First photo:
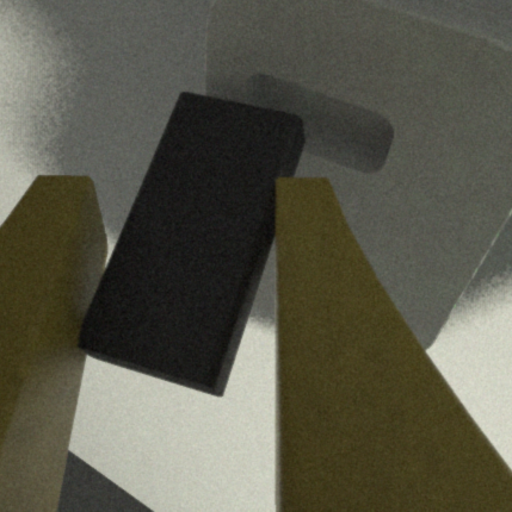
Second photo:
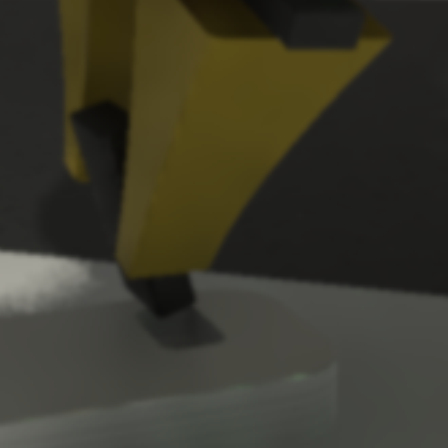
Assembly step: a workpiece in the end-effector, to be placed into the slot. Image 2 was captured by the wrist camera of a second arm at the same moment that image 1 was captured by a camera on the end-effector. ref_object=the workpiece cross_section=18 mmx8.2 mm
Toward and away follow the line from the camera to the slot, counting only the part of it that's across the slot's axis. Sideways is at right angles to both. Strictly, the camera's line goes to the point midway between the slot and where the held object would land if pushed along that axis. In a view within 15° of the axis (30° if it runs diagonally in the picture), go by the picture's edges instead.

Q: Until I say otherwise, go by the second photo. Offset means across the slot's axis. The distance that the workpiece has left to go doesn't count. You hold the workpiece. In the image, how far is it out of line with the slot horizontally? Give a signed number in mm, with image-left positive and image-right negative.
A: +3.2 mm
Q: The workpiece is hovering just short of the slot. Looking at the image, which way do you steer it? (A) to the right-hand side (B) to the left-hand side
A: A
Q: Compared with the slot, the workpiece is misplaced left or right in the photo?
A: Left
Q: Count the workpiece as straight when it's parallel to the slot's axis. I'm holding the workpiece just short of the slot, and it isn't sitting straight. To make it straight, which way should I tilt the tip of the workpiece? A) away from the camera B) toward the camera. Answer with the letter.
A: B
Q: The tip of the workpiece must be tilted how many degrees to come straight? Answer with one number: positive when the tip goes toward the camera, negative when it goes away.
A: +11°
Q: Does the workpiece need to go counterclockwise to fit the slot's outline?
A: No
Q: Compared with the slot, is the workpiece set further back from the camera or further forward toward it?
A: Further back
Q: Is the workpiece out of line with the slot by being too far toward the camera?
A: No
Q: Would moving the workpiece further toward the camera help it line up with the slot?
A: Yes
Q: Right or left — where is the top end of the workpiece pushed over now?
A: It is pushed over to the left.
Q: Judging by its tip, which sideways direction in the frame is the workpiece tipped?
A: Right
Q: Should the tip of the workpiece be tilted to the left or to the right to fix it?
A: The tip should be tilted to the left.
